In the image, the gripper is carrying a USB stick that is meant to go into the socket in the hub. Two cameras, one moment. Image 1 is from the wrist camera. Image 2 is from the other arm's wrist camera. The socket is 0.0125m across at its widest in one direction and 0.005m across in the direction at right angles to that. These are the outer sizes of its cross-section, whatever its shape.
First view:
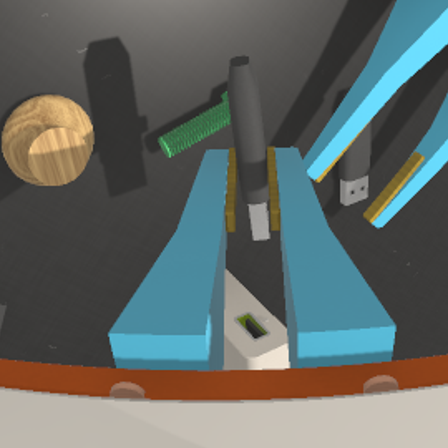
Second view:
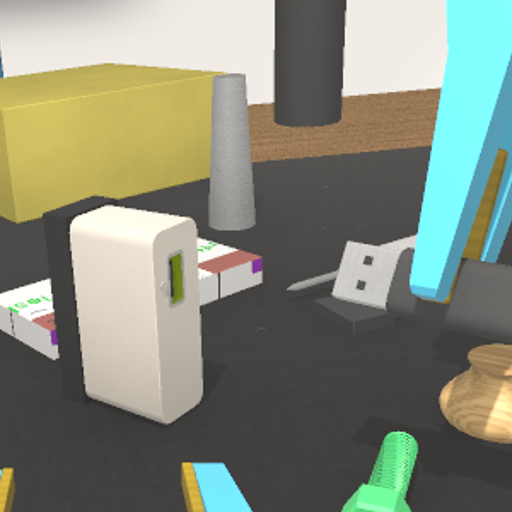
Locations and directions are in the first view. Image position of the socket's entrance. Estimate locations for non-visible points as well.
[251, 326]
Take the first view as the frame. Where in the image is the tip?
[261, 228]
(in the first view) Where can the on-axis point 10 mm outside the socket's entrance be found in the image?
[250, 303]
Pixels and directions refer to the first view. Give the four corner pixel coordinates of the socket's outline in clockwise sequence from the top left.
[236, 318], [248, 313], [268, 333], [255, 339]
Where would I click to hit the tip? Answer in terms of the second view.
[342, 269]
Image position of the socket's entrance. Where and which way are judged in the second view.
[176, 278]
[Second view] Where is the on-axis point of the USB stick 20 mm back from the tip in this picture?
[436, 289]
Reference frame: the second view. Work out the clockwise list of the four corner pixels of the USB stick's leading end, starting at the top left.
[346, 240], [353, 245], [338, 299], [330, 295]
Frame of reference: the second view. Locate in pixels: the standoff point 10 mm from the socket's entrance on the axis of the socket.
[208, 285]
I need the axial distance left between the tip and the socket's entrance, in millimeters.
45.2
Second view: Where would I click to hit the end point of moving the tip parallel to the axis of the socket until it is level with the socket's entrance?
[173, 239]
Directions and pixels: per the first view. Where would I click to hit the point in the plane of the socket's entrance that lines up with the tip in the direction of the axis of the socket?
[268, 343]
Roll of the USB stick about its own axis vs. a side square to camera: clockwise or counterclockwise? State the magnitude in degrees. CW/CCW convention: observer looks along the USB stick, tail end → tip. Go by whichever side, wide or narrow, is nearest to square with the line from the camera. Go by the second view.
8° clockwise
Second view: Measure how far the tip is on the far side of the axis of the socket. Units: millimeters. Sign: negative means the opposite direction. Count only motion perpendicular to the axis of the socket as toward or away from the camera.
-4.2
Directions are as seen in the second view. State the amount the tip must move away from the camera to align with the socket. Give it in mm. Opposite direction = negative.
4.2
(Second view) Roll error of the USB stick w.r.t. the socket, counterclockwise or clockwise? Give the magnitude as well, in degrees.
30° clockwise
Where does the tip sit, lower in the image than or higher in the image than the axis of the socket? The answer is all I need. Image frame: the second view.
higher
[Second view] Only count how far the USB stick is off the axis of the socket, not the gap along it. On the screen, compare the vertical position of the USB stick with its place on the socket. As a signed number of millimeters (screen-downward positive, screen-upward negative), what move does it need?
+9.4 mm
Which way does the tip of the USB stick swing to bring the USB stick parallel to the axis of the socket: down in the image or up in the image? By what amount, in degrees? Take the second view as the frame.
1° down
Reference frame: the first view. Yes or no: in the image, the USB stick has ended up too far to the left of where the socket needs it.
No
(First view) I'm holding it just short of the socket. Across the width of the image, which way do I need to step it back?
To the left.
